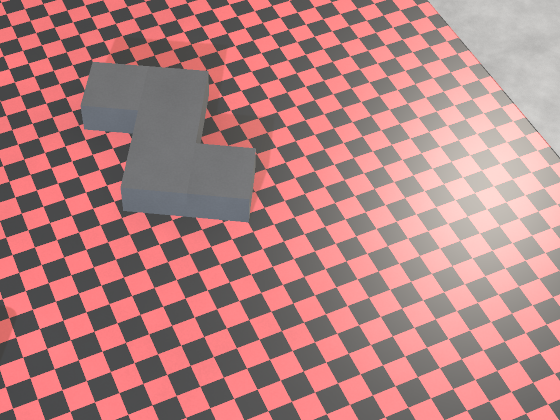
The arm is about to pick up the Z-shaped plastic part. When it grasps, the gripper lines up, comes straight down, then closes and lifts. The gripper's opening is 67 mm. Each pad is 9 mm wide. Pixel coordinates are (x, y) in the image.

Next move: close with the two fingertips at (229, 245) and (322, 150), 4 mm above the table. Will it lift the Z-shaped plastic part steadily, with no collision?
No.
